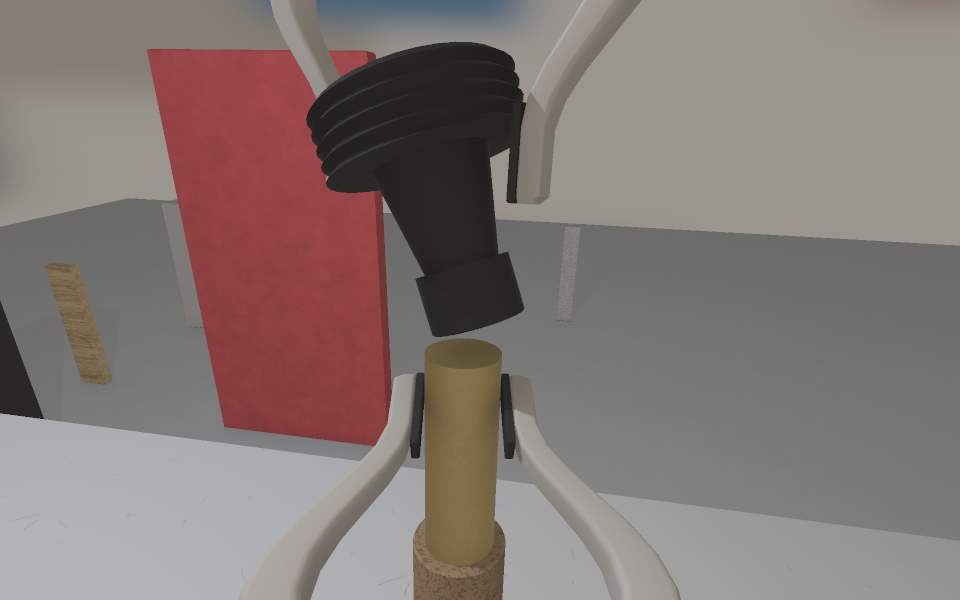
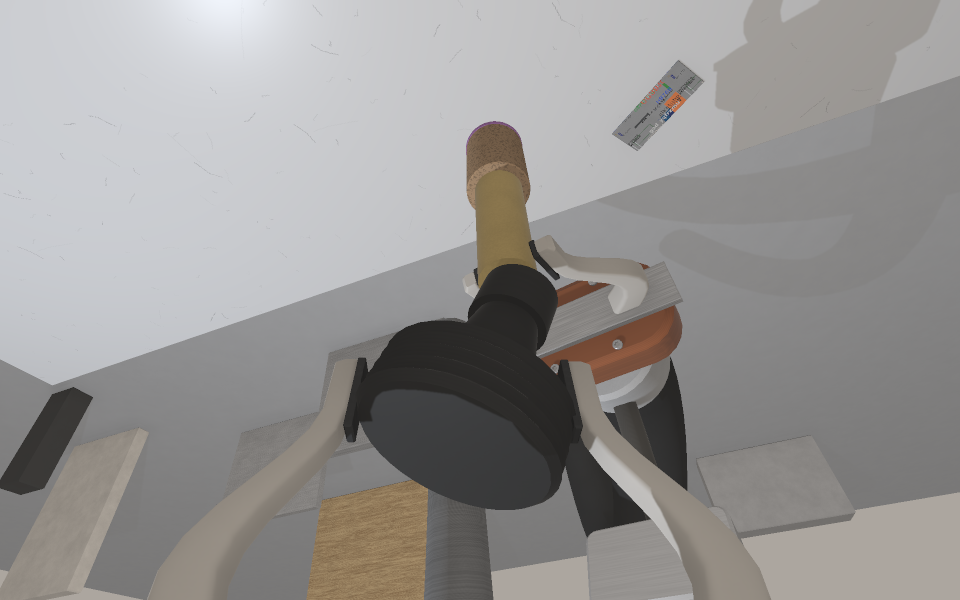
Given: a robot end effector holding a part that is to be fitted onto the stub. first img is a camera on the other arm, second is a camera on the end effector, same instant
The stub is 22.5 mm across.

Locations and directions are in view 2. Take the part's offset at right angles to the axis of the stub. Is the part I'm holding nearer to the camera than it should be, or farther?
It's nearer than it should be.
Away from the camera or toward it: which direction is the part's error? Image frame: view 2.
Toward the camera.
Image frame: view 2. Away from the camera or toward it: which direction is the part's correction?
Away from the camera.
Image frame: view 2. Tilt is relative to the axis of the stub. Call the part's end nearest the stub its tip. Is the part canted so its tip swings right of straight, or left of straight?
Right
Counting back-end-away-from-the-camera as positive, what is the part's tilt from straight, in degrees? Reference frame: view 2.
-4 degrees
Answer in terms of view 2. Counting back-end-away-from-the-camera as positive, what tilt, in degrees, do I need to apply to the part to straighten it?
4 degrees
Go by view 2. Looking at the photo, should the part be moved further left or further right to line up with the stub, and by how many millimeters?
Further left, 3.8 mm
